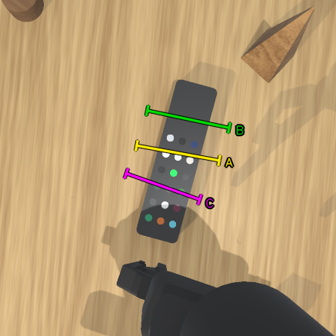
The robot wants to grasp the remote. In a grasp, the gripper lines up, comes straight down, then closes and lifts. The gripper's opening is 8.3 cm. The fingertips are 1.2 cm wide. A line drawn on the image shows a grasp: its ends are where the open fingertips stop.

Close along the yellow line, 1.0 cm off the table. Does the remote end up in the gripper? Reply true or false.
true
